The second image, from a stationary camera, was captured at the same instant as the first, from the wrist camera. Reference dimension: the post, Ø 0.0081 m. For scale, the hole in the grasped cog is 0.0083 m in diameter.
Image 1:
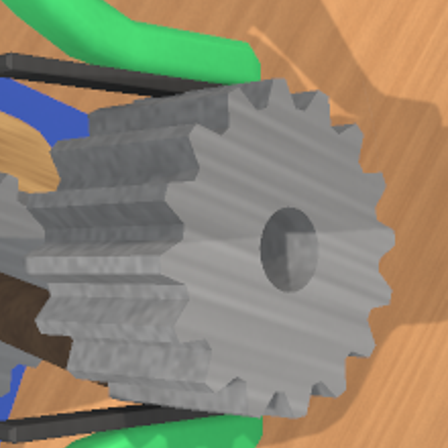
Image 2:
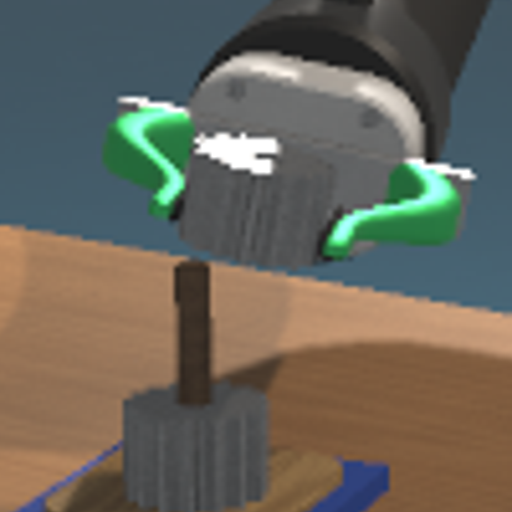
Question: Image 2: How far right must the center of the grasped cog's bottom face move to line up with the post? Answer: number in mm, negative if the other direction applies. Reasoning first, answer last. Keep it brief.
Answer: Leading end at (247, 246), post at (192, 263)
Gap along the axis ≈ 4.0 mm
Pushed straight on, it lands at (248, 263)
Its miss has a component of 55.9 px right
Scale that way ≈ 4.43 px/mm
Offset = 55.9 / 4.43 = 12.6 mm
=> -12.6
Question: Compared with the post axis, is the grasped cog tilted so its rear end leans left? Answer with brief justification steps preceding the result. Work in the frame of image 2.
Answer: Leading end at (247, 246)
20 mm back along its center line: (264, 160)
If it were straight, that would be at (246, 158)
The difference has a component of 18.2 px right
At about 4.46 px/mm, that's 18.2 / 4.46 = 4.1 mm
Its rear end leans asin(4.1 / 20) = 12° that way, so its leading end points left
=> No
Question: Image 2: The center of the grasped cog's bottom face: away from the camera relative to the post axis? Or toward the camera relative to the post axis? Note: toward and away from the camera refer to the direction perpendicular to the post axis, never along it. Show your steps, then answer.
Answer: Image 2: leading end at (247, 246), post at (192, 263)
Image 1: leading end at (150, 251), post at (118, 354)
Let g be the gap along the axis, d the offset away from image 2's camera, and s the offset to the right in image 2
s ≈ 12.6 mm
In image 2 it looks 3.5 mm out along the axis: 0.97 g + 0.24 d = 3.5
In image 1 it looks -1.2 mm out along the axis: 0.67 g - 0.64 d - 0.38 s = -1.2
Solving: g = 4.0 mm, d = -1.5 mm
=> Toward
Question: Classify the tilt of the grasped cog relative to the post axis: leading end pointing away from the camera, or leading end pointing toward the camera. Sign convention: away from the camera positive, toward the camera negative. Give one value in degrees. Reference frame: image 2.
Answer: 2
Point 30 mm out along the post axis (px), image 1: (310, 433)
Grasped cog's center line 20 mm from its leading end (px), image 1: (282, 250)
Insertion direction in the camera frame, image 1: [-0.73, -0.22, 0.65]
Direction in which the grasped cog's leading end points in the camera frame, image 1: [-0.74, -0.01, 0.68]
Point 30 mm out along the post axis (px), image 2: (189, 132)
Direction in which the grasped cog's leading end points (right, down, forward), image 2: [-0.19, 0.98, 0.11]
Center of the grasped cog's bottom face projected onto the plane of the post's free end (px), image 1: (127, 244)
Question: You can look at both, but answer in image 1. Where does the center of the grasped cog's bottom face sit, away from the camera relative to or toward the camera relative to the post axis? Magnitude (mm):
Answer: Toward, 4.3 mm
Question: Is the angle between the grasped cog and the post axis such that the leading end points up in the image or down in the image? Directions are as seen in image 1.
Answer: Down
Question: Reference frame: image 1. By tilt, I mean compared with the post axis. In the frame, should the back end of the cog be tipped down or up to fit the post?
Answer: down
